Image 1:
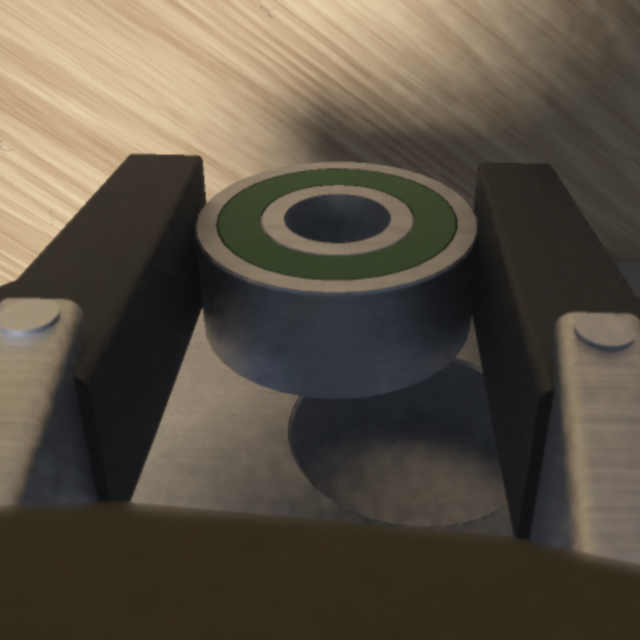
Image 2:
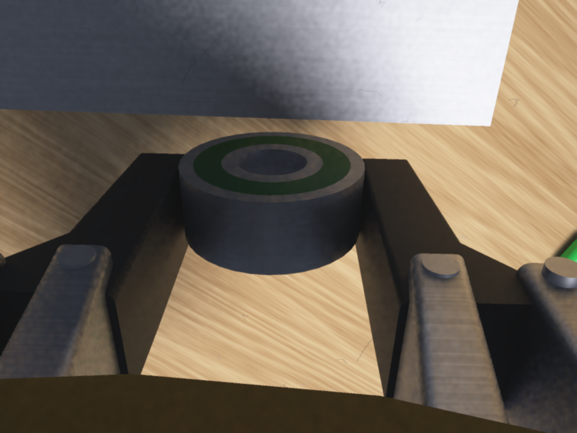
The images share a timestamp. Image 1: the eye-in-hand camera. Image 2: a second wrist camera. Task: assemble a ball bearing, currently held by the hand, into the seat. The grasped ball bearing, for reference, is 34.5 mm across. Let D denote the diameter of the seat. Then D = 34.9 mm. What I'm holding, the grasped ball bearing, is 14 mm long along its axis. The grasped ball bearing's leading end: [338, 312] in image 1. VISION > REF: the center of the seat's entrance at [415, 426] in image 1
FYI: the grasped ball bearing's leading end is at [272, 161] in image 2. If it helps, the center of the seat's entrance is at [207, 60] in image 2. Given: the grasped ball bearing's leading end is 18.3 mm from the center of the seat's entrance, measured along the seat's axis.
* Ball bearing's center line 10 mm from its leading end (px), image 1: [337, 245]
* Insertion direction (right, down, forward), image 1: [-0.03, 0.87, 0.49]
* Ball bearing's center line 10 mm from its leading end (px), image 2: [272, 208]
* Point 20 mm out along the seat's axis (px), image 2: [212, 169]
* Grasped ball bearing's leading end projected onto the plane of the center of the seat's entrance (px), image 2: [273, 61]
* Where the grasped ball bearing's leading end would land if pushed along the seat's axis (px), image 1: [336, 419]
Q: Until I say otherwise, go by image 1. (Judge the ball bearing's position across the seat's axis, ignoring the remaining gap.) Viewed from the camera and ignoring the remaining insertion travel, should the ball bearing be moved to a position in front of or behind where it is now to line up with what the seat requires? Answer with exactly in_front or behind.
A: in_front
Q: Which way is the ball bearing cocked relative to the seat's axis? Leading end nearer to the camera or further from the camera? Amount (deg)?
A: 0 degrees
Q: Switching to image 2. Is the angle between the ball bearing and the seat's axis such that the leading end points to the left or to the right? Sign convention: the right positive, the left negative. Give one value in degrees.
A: -1
